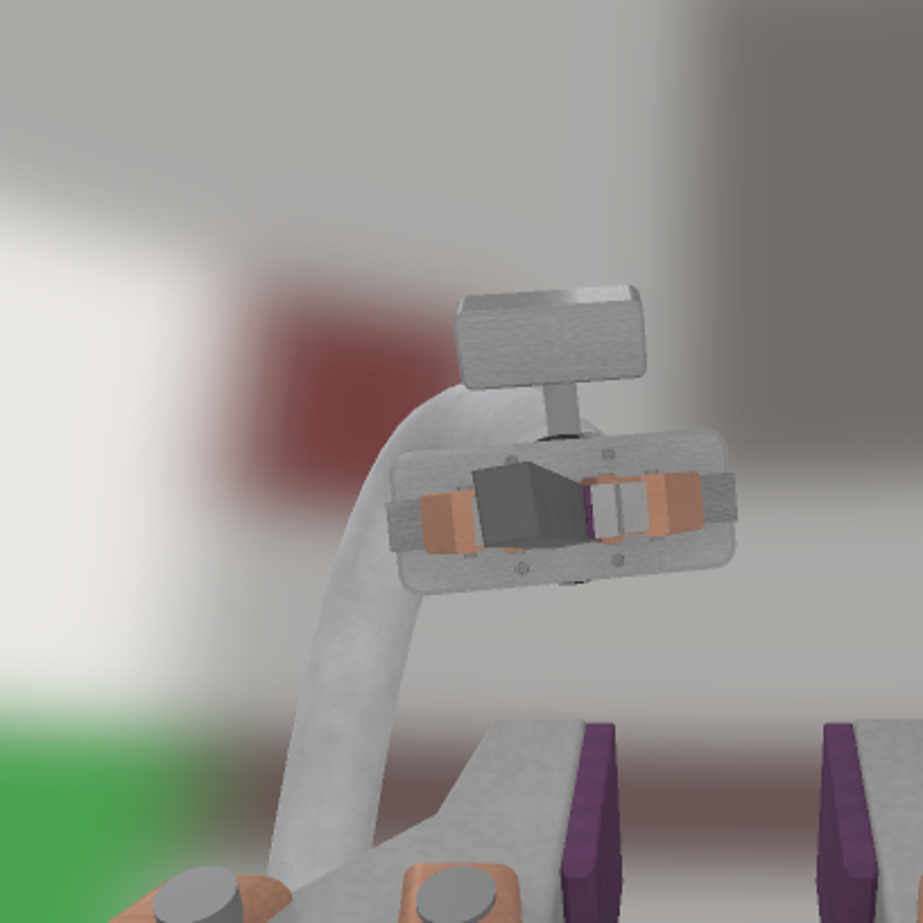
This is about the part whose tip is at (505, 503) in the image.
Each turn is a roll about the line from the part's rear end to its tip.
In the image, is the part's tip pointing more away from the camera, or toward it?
Toward

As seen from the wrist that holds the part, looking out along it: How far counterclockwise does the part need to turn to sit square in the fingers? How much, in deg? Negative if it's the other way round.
5

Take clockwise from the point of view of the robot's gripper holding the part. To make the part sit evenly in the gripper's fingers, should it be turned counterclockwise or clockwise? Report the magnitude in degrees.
Counterclockwise, 5°
